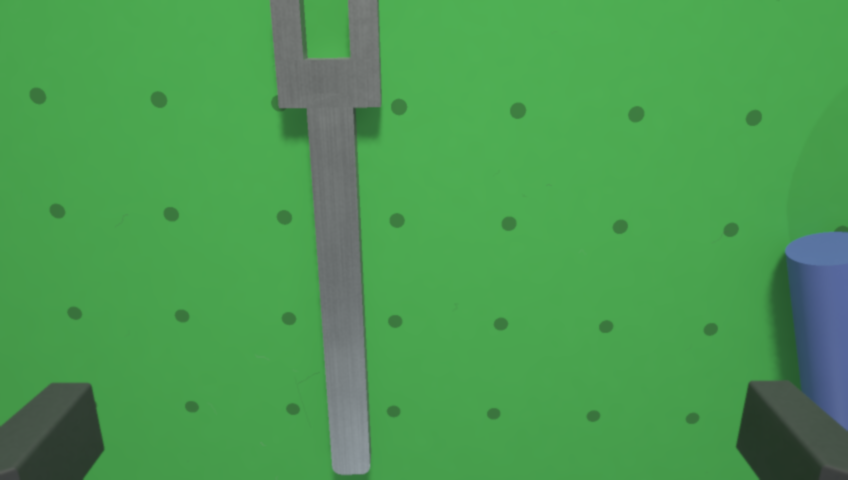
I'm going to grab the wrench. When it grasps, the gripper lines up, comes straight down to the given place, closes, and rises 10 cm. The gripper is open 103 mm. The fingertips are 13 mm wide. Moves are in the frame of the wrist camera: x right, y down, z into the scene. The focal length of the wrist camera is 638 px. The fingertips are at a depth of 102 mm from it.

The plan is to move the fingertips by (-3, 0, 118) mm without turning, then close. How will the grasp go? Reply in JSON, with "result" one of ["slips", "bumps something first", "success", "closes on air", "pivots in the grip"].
{"result": "success"}

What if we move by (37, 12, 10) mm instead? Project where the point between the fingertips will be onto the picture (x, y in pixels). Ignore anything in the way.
(629, 471)

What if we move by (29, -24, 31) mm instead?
(560, 259)
